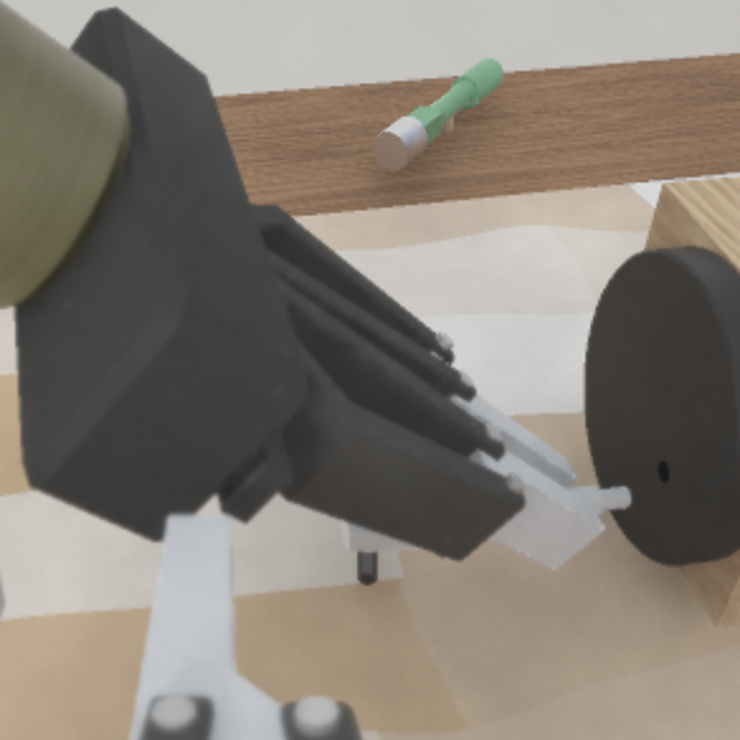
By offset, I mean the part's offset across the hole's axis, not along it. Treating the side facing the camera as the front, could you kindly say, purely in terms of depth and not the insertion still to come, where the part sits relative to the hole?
In front of it
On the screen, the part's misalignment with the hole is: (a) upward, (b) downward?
(b) downward
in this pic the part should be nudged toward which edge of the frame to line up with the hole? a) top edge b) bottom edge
a
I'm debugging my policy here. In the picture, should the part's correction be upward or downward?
Upward
